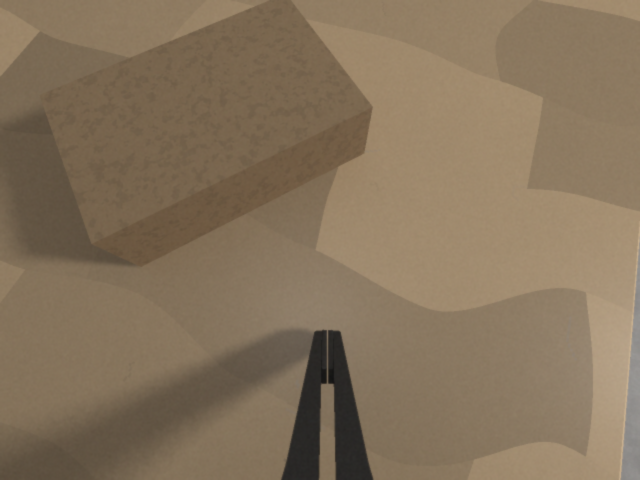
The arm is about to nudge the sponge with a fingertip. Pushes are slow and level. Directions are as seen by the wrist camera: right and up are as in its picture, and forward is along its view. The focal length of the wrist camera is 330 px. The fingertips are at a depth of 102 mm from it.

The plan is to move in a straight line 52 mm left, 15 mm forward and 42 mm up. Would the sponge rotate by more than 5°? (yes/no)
yes

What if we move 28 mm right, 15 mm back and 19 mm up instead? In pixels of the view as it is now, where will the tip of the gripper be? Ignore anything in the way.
[436, 282]
